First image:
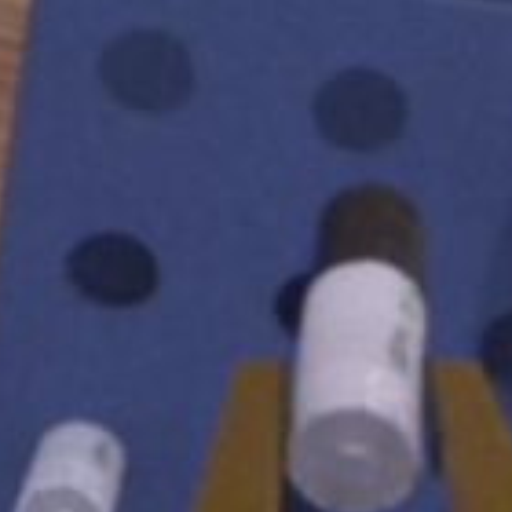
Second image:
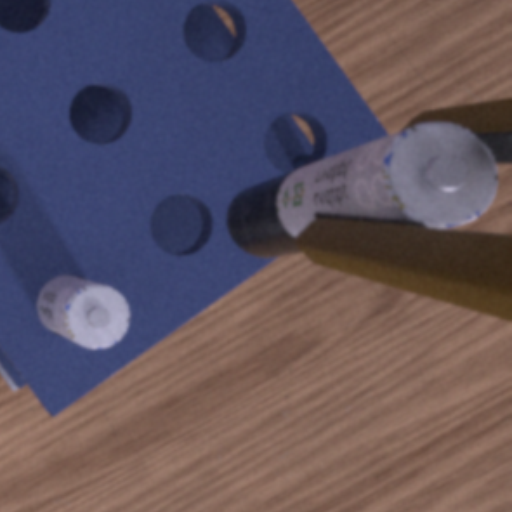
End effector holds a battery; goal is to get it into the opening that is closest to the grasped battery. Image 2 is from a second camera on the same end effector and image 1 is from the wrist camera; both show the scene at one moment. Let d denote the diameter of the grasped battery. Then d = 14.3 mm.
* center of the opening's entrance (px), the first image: [360, 114]
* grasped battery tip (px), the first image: [370, 230]
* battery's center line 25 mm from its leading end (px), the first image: [362, 333]
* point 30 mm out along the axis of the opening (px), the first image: [363, 174]
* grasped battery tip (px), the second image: [264, 221]
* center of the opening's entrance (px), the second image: [181, 224]
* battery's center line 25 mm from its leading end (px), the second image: [337, 201]
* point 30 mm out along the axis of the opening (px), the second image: [248, 229]
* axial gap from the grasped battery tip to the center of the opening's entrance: 41.8 mm
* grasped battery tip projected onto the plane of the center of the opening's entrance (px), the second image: [167, 216]
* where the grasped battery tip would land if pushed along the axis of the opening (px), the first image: [365, 139]
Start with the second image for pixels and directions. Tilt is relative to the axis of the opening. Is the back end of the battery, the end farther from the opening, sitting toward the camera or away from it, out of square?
Toward the camera
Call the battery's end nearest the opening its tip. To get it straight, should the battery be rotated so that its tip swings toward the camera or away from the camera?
Toward the camera
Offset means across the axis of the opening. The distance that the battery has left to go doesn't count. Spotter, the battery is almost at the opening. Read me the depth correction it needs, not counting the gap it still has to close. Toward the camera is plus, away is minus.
-3.5 mm
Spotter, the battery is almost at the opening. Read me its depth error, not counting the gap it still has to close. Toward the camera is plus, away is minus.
+3.5 mm
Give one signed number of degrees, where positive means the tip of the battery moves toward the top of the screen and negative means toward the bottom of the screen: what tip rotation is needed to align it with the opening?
9
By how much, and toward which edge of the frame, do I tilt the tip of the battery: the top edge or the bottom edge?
9° toward the top edge
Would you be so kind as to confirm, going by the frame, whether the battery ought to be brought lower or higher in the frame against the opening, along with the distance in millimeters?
Lower, 1.8 mm
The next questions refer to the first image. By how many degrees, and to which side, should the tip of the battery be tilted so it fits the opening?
4° to the left
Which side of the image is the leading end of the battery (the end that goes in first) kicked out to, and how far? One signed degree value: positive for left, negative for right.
-4°
